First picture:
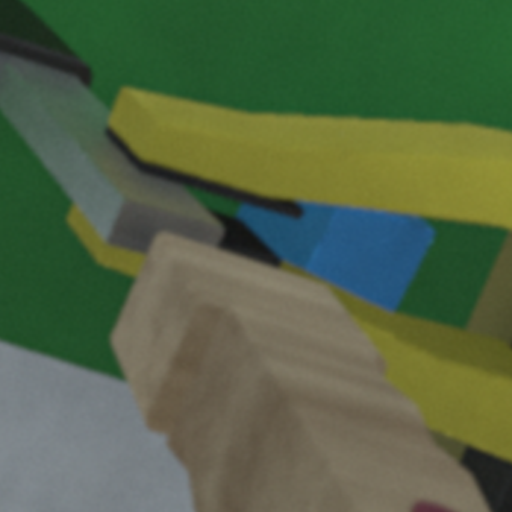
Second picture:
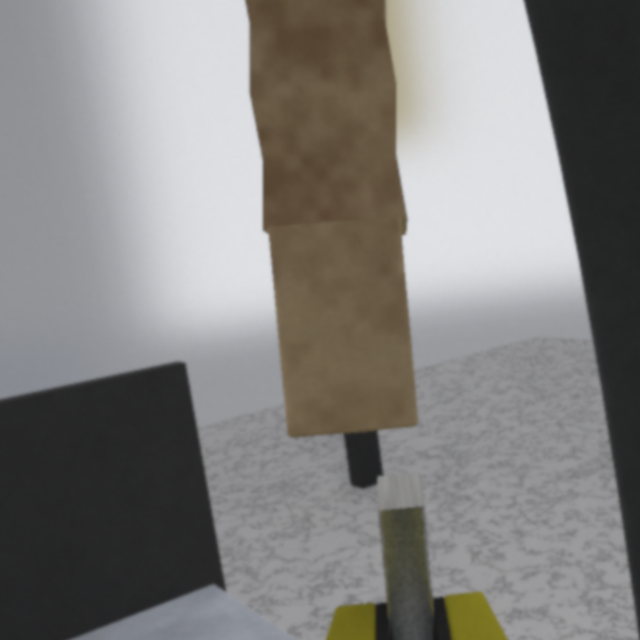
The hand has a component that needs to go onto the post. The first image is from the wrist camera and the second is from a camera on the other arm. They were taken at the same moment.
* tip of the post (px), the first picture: x=166, y=235

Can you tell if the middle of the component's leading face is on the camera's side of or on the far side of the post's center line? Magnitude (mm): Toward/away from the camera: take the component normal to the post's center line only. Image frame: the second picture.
camera's side, 5.1 mm

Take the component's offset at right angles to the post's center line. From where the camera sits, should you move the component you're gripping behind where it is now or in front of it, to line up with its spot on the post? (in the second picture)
Behind
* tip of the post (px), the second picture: x=400, y=490
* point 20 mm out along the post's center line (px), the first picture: x=223, y=300
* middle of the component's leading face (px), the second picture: x=357, y=421

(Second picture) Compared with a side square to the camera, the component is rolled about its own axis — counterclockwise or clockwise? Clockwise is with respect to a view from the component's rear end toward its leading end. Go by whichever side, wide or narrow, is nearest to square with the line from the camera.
clockwise

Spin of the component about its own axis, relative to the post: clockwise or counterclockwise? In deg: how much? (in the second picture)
clockwise, 1°
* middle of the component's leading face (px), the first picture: x=221, y=314
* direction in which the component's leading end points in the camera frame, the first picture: [-0.37, -0.27, 0.89]

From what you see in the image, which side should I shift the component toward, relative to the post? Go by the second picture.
The right

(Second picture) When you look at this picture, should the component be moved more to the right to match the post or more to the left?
right
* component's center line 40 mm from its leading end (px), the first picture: x=313, y=467
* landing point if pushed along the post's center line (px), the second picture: x=366, y=507
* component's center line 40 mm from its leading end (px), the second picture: x=327, y=89

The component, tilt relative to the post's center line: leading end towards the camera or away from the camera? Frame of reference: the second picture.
towards
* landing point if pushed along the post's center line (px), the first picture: x=190, y=278
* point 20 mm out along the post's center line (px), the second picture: x=386, y=340

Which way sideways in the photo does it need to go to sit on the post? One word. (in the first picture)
left
